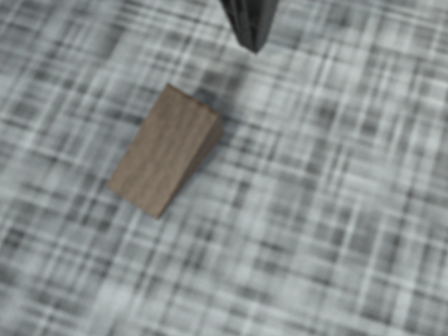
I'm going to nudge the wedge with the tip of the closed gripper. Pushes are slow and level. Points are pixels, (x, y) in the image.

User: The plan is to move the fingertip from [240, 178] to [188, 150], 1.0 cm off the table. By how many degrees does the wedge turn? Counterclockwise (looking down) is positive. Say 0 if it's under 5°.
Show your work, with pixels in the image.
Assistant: In the image, it goes mostly left.
The center of mass is at [172, 142].
The push's line passes through the center of mass.
Pushing left, through the center of mass, slides it with almost no turn.
Answer: 0
